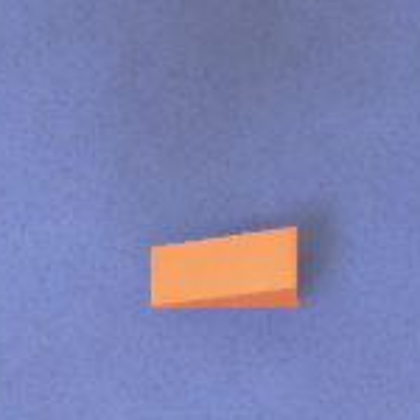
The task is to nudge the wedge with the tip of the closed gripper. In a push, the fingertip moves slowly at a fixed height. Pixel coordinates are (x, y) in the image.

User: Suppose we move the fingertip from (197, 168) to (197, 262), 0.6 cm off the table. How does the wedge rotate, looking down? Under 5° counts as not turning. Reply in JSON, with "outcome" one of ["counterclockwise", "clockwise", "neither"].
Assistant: {"outcome": "counterclockwise"}

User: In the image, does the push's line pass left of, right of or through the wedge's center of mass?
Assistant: Left of it

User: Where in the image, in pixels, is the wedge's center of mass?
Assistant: (243, 271)
